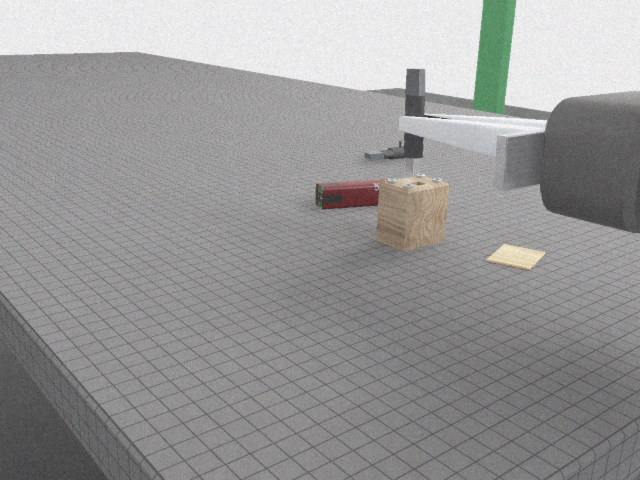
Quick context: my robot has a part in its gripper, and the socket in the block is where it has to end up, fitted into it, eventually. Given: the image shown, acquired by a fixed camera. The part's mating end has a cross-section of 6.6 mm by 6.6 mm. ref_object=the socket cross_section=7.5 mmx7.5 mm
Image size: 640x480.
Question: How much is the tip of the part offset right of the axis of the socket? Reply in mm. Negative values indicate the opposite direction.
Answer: -3.7
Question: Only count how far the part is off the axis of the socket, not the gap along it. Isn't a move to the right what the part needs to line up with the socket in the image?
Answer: Yes
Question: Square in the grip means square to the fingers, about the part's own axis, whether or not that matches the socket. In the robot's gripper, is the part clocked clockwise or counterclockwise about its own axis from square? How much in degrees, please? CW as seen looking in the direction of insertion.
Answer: Can't tell exactly from this view: probably between 12.0° clockwise and 31.0° counterclockwise. A closer look or another angle would help.
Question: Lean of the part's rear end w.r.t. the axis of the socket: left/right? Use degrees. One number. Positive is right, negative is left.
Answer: -2.4
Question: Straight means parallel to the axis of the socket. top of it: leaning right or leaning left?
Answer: left
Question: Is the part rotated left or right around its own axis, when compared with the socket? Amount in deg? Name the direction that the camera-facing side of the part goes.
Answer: Can't tell exactly from this view: probably between 25.0° left and 18.0° right. I'd look again from closer, or from another side.
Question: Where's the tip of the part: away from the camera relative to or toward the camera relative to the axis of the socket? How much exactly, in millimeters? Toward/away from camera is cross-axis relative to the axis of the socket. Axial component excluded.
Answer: Hard to tell from this view: probably between 8.0 mm toward and 3.0 mm away. A closer look or another angle would help.
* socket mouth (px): [418, 183]
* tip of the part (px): [412, 172]
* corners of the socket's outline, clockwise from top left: [409, 182], [417, 181], [426, 183], [418, 185]
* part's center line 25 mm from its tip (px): [414, 132]
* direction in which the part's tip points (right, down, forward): [0.01, 0.96, 0.30]
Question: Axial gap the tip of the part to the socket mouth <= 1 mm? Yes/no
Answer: no
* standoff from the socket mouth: 6.8 mm
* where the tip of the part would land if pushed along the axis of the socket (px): [412, 183]
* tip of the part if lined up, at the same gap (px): [418, 172]
